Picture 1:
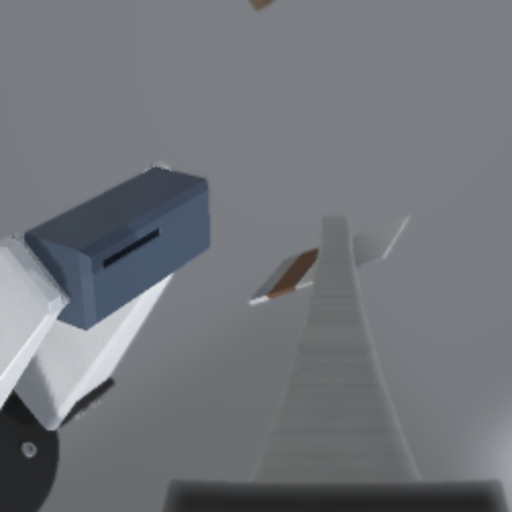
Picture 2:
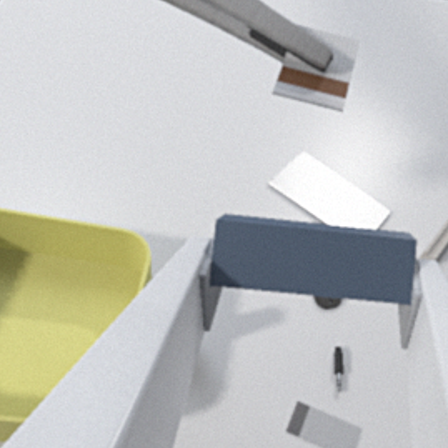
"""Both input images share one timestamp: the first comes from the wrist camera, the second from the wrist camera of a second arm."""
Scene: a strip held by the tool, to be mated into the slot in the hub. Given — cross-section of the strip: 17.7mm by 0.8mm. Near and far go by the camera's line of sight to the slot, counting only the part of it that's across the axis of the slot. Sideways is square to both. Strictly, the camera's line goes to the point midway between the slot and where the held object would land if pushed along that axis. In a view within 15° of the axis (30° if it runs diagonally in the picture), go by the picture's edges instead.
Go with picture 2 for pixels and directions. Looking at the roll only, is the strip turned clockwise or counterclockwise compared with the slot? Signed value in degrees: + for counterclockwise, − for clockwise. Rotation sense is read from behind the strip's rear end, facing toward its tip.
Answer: 2.8

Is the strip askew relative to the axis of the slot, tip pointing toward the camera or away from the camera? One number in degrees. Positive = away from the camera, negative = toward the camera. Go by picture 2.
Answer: -29.4

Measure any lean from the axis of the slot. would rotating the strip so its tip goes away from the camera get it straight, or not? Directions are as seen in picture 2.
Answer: yes

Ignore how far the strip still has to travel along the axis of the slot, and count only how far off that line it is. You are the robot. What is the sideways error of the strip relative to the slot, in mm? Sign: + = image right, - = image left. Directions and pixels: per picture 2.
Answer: +2 mm

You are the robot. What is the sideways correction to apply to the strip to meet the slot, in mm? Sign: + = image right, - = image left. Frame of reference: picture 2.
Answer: -2 mm

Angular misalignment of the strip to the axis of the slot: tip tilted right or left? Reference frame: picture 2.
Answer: left

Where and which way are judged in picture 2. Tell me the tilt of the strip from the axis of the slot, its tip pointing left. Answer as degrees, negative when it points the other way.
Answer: 7.6

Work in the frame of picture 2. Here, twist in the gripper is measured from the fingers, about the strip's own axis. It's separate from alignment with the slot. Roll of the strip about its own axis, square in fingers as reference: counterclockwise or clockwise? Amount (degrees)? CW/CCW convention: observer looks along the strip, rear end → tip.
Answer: counterclockwise, 1.0°
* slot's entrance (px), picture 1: [133, 247]
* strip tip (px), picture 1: [268, 281]
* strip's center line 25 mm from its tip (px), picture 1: [383, 240]
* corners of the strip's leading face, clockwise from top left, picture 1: [284, 259], [286, 262], [250, 305], [248, 301]
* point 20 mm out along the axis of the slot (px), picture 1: [216, 272]
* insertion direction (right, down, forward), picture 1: [-0.90, -0.12, 0.42]
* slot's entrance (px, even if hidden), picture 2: [287, 223]
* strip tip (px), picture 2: [307, 102]
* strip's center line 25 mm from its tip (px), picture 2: [326, 39]
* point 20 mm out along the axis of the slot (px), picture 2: [295, 142]
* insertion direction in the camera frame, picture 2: [-0.10, 0.99, -0.04]
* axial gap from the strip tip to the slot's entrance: 30 mm
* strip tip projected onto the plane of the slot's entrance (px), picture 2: [295, 224]
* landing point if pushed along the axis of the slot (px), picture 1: [139, 244]
